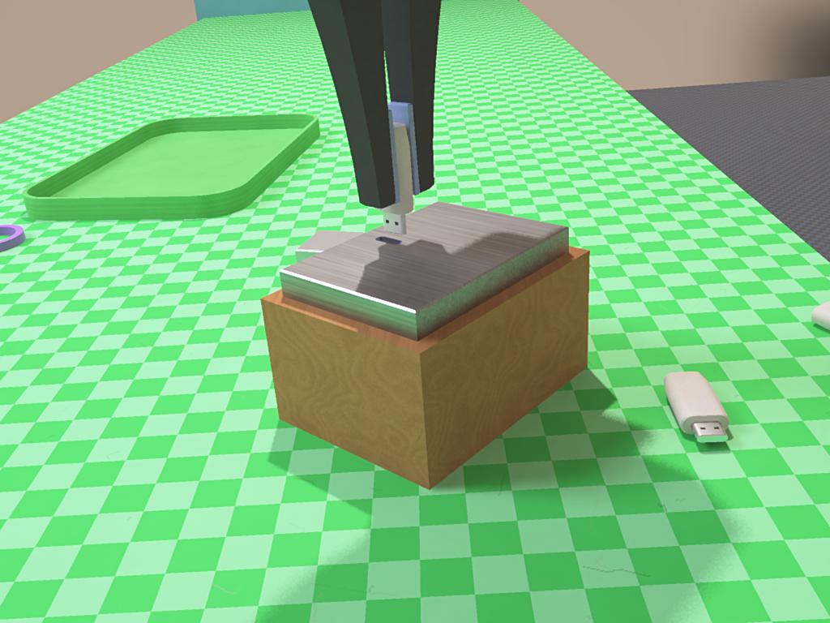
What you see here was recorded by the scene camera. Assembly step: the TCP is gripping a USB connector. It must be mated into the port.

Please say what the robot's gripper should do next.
Shift the USB connector 2.3 mm to the left and 2.6 mm further from the camera. Then push it straight in.
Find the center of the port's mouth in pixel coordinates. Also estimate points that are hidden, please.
x=388, y=240
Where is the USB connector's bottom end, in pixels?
x=395, y=231
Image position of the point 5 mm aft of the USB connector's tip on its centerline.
x=394, y=215
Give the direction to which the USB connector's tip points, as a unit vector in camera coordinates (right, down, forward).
[0.07, 0.90, 0.42]
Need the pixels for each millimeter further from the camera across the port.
1.2
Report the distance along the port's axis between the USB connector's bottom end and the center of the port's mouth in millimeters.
3.5 mm
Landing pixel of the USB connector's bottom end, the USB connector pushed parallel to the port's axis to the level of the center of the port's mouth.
x=396, y=242
